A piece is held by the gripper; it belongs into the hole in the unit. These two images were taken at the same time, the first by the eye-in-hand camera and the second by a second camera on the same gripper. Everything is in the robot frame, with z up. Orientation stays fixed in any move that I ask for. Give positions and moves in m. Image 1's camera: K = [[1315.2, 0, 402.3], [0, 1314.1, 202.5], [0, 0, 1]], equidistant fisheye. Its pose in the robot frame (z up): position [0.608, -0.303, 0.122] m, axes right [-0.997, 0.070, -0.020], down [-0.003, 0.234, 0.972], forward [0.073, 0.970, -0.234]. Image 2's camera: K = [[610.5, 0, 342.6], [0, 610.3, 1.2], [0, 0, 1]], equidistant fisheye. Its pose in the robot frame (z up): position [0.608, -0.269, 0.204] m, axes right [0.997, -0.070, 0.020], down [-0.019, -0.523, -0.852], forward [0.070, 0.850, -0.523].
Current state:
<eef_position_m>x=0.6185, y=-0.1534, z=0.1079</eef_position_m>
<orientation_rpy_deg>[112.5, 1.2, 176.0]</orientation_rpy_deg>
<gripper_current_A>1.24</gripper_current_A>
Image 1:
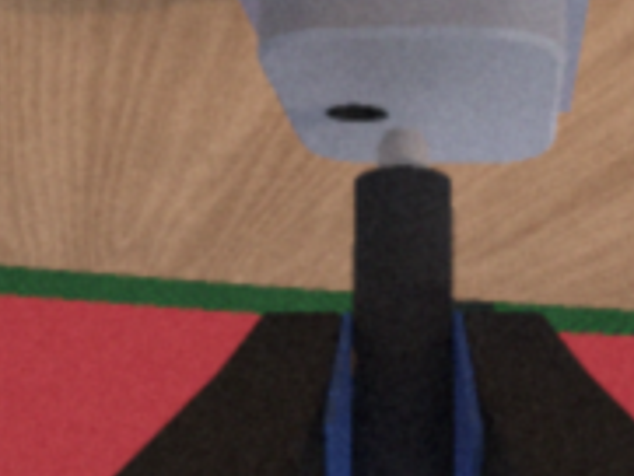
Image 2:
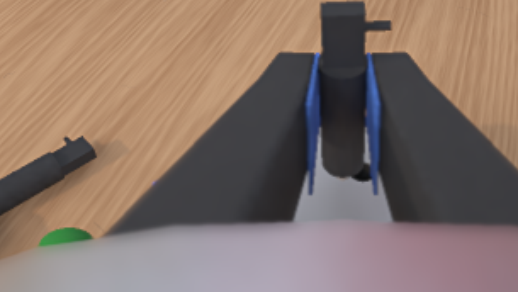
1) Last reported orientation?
[112.5, 1.2, 176.0]
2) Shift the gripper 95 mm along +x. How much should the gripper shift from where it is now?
x=0.0950, y=0.0000, z=0.0000
